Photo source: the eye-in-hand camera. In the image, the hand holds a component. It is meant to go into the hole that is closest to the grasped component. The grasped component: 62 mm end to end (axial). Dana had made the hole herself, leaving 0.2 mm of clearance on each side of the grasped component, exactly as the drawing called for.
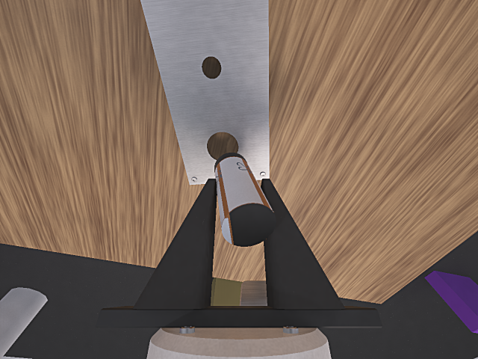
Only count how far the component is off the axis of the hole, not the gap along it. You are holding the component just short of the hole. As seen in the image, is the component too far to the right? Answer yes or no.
Yes
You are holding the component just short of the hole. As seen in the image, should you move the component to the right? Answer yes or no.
No
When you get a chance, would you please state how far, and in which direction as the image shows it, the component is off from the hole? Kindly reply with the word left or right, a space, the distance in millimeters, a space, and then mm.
right 8.4 mm
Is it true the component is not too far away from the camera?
No
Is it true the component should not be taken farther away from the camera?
Yes
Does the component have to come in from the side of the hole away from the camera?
Yes
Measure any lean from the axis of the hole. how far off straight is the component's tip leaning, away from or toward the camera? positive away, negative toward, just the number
+5°
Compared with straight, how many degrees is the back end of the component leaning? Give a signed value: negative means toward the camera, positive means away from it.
-5°
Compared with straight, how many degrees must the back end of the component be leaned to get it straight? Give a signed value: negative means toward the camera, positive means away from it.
+5°
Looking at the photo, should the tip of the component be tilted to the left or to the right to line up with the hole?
To the right.
